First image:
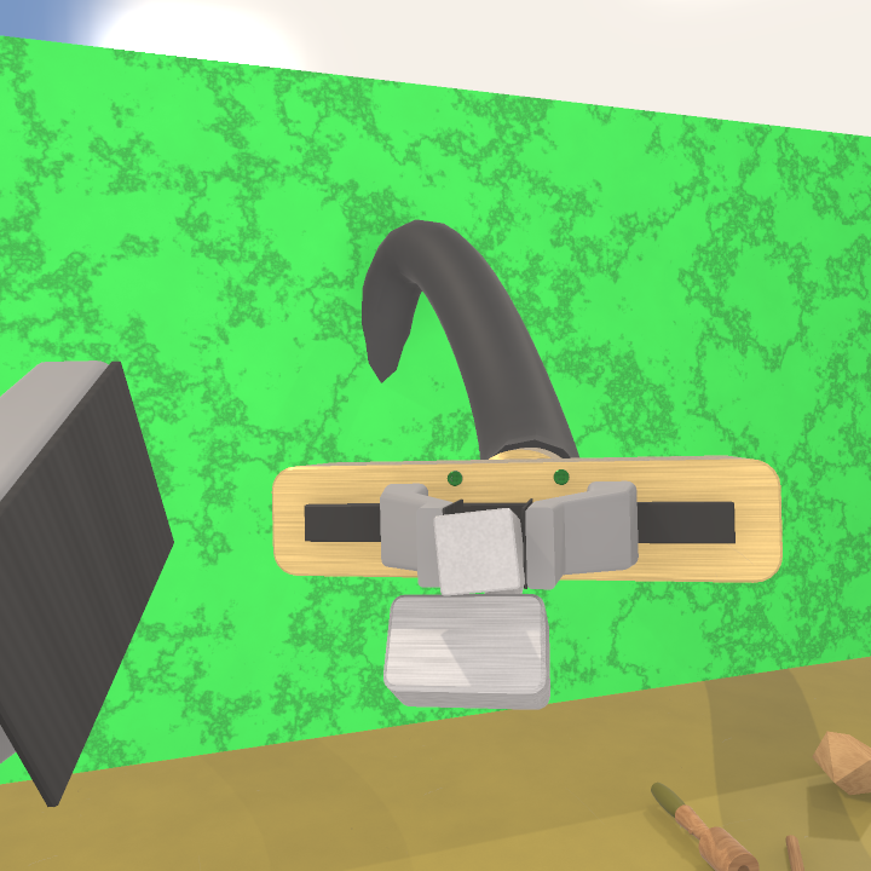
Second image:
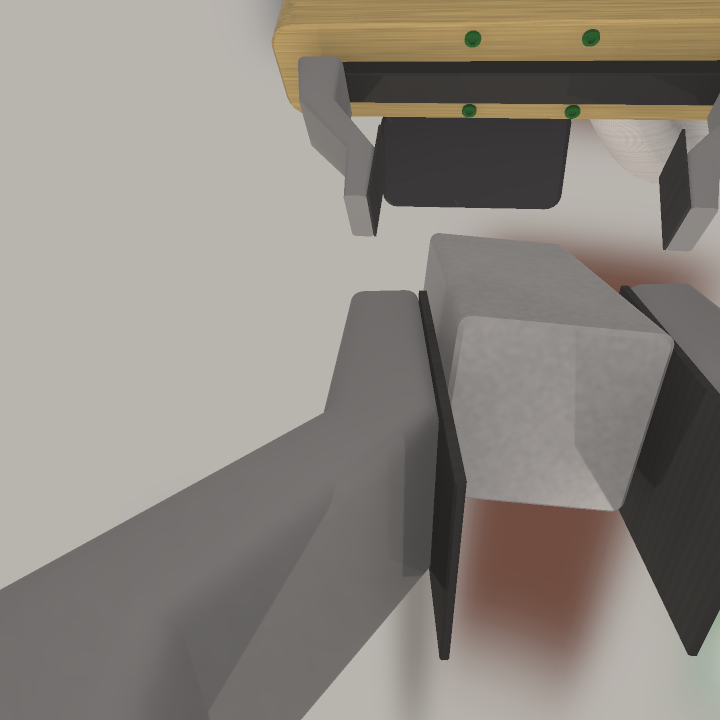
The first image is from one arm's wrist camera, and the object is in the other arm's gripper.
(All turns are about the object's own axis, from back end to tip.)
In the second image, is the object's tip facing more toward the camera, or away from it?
away
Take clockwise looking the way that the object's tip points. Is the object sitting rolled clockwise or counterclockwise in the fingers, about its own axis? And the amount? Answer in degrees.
clockwise, 6°
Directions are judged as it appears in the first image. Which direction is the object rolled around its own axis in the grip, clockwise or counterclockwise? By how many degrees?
counterclockwise, 6°
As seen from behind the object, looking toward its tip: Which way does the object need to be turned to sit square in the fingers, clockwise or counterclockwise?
counterclockwise
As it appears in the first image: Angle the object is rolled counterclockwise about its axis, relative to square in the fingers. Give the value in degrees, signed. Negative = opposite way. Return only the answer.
+6
